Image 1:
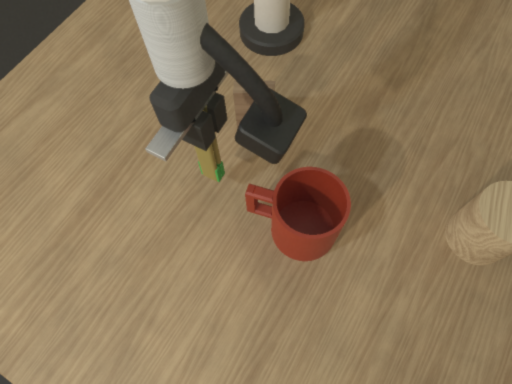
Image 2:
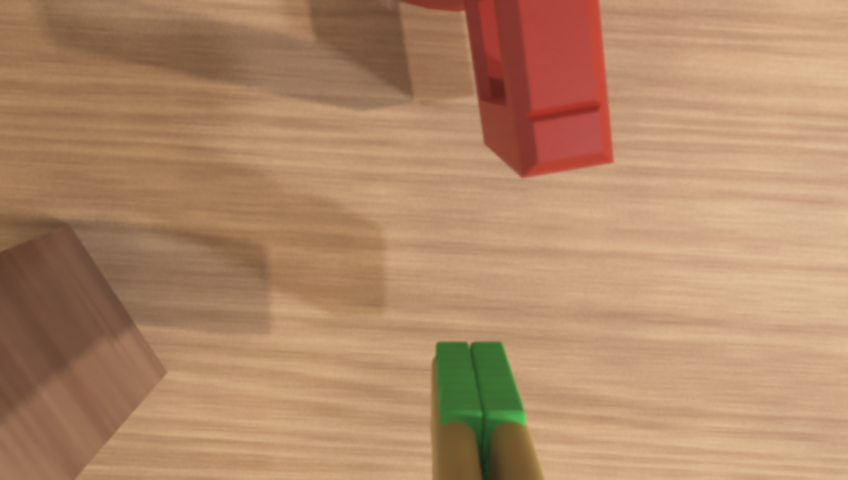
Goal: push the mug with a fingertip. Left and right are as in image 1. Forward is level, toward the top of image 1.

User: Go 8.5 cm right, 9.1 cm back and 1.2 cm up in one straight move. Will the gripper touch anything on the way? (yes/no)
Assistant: yes
